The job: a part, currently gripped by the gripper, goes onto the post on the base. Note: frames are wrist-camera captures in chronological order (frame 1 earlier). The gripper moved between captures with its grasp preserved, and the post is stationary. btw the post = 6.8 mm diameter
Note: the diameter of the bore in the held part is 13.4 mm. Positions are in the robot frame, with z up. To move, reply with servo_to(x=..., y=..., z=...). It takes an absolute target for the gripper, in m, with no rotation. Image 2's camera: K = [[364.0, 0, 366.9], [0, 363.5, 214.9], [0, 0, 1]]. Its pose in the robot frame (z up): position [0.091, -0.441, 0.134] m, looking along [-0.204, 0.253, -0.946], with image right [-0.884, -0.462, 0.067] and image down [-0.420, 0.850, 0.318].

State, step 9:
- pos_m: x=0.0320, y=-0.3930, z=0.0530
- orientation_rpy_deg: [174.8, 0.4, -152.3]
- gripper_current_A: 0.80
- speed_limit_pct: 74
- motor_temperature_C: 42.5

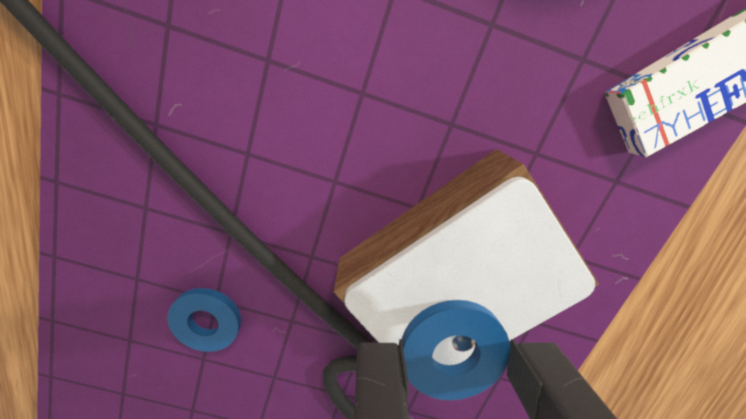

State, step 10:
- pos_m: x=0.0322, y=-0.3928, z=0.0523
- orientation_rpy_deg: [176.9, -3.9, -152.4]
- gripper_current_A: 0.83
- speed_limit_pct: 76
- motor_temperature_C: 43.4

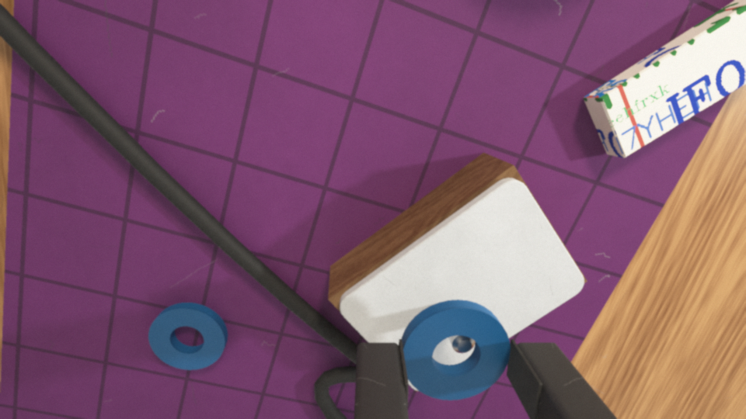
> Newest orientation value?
[176.9, -3.9, -152.4]

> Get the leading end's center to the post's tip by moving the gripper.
servo_to(x=0.0281, y=-0.3938, z=0.0517)

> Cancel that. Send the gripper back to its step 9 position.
servo_to(x=0.0320, y=-0.3930, z=0.0530)
